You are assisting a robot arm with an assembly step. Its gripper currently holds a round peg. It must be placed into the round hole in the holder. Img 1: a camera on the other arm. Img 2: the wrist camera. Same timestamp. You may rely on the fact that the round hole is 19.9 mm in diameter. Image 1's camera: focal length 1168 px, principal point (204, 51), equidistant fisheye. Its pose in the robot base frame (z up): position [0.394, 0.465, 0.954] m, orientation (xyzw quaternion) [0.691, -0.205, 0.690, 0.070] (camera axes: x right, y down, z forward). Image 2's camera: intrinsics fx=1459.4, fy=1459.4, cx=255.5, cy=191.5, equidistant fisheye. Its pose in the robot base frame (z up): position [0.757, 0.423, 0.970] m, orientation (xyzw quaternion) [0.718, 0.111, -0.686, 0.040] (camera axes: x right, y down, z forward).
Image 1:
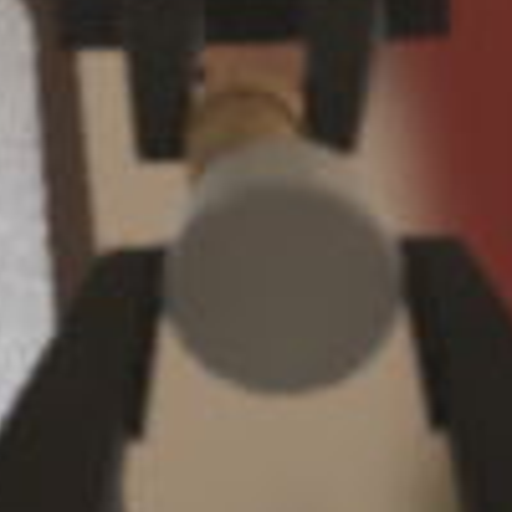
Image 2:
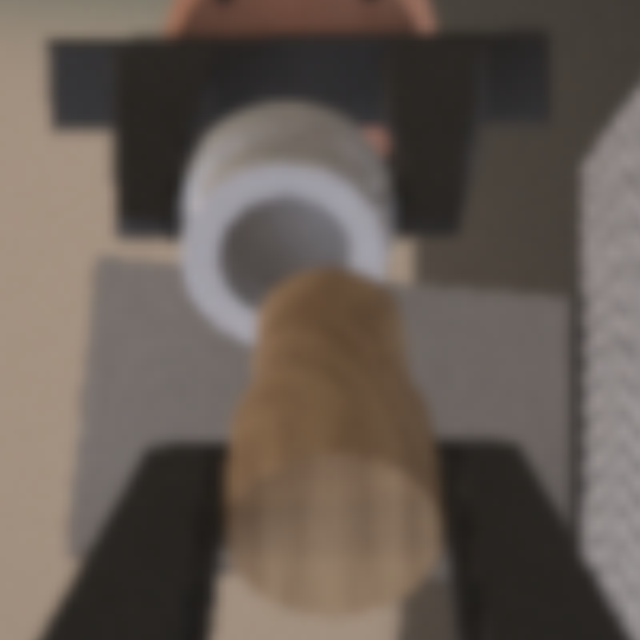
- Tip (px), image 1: (242, 180)
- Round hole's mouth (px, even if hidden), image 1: (281, 231)
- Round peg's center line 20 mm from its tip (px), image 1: (244, 153)
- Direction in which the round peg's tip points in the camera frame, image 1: [-0.05, 0.15, -0.99]
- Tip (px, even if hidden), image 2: (329, 323)
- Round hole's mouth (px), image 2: (285, 258)
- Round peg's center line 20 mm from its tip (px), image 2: (331, 409)
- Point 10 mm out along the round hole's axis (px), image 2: (283, 288)
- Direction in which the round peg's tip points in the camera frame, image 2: [0.03, -0.44, 0.90]
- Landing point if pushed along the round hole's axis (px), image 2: (328, 254)
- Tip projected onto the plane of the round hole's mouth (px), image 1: (240, 229)
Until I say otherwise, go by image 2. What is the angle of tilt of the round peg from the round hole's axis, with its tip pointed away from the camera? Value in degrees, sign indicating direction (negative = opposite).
-5
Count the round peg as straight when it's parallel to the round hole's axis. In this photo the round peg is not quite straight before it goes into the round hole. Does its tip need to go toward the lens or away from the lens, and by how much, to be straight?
Away from the lens, 5°
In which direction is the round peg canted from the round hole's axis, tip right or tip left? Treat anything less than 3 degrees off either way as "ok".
ok
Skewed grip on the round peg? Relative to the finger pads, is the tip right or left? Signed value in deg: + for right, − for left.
0
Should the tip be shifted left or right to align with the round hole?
Left
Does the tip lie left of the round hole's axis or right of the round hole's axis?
Right
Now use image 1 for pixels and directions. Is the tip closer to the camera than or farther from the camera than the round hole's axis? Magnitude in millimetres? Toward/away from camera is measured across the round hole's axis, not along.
0 mm
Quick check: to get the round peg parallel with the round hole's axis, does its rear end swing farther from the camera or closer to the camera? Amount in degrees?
5 degrees closer
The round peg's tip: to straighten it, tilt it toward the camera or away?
Away, by 5°.
